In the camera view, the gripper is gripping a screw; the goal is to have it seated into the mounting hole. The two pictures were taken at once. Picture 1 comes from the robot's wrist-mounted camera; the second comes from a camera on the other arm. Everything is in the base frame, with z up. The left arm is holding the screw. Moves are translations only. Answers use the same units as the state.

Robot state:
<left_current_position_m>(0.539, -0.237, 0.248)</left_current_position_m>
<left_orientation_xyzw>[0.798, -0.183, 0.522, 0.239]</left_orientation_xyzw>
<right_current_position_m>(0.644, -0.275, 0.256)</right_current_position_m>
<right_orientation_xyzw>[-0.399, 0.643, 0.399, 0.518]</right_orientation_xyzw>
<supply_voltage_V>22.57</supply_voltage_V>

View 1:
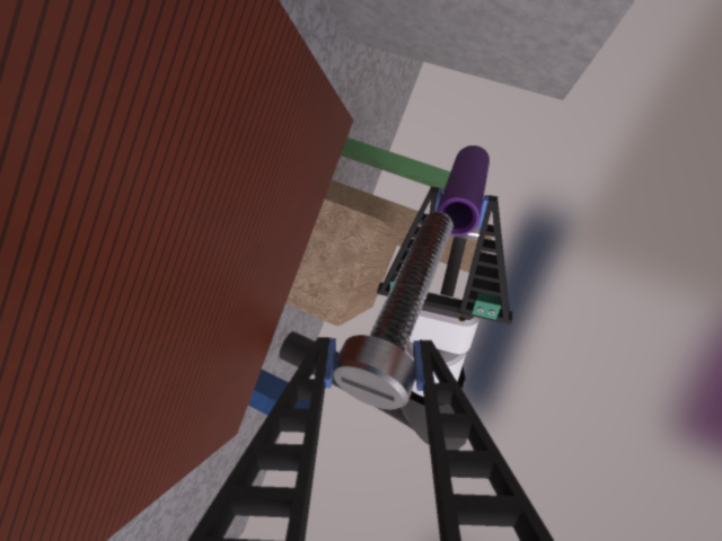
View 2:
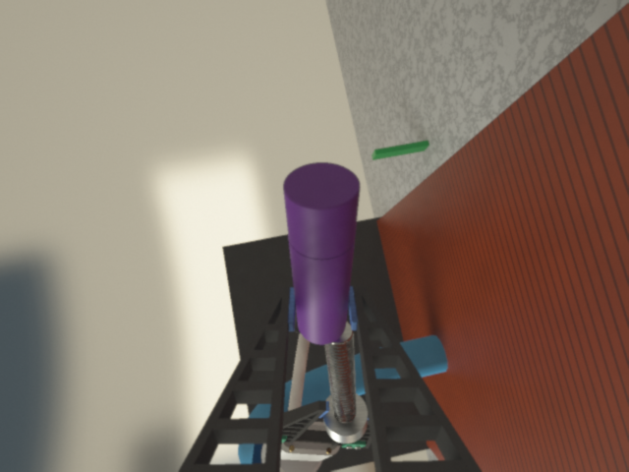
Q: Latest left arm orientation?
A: [0.798, -0.183, 0.522, 0.239]
